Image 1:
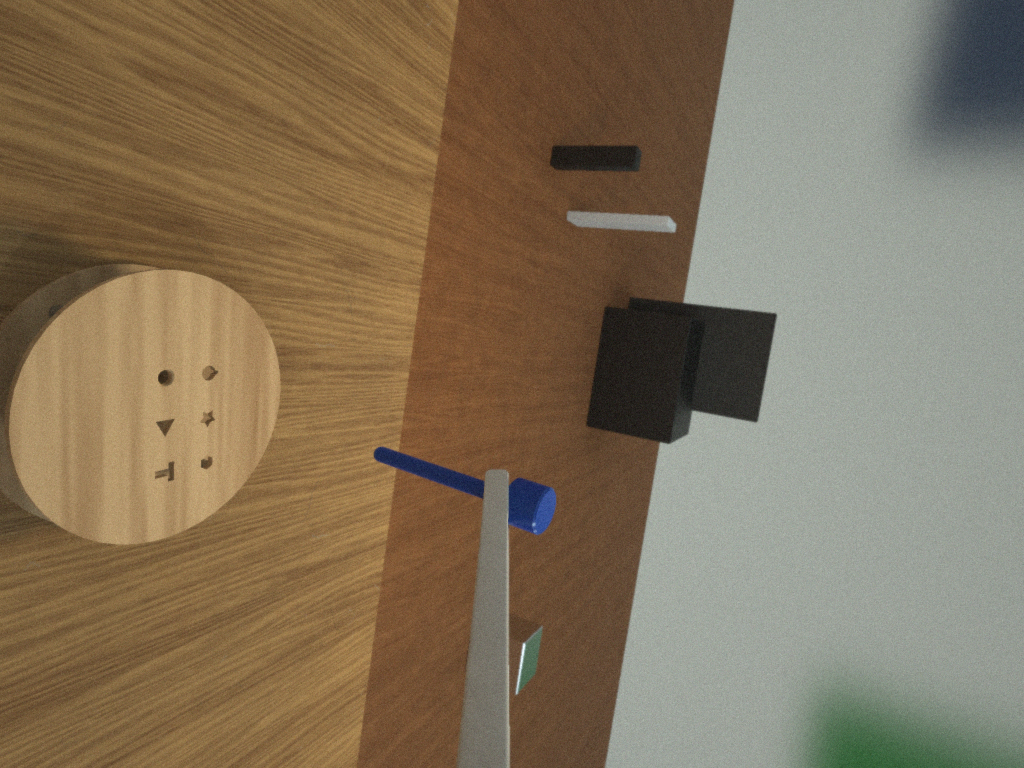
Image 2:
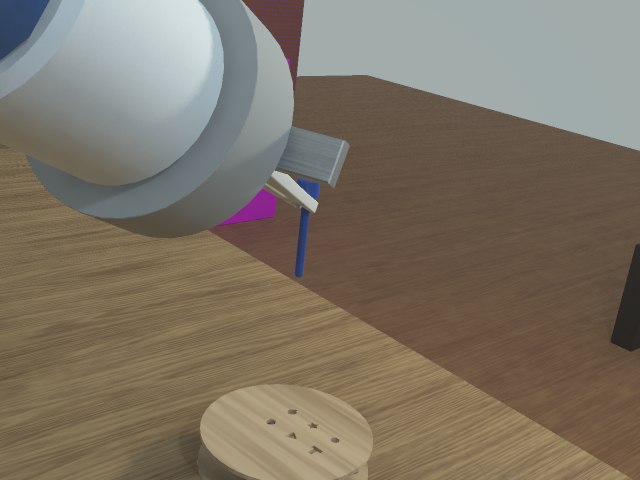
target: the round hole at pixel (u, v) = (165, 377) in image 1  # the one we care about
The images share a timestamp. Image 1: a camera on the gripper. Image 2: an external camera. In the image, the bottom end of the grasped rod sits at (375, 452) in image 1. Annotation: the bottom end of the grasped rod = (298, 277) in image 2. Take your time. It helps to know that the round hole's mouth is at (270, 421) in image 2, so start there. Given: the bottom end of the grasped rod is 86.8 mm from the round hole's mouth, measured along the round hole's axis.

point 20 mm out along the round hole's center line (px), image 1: (206, 388)
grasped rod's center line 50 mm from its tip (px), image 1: (536, 508)
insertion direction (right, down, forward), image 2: [-0.11, 0.93, 0.34]
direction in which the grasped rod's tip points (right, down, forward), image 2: [-0.10, 0.91, 0.40]
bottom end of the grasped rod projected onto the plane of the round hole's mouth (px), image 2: (281, 425)
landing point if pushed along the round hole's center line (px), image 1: (172, 395)
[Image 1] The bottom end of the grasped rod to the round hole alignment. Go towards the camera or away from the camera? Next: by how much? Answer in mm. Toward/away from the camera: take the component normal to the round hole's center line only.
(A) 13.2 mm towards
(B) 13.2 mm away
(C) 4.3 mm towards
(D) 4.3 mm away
C
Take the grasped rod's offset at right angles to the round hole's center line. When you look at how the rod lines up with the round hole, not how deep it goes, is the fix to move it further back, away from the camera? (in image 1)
No
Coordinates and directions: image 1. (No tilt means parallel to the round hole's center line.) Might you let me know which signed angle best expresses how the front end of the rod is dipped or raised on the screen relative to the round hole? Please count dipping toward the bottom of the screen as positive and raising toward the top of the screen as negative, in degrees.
-2.8°
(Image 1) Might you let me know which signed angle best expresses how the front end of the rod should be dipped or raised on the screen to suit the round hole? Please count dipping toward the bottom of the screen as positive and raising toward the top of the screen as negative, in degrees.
+2.8°
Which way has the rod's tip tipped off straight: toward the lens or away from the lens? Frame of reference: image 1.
Away from the lens, by 1.7°.
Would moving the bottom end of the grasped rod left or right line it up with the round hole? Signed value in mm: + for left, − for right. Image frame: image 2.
6.1
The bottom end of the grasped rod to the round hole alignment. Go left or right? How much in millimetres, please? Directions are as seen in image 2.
left, 6.1 mm
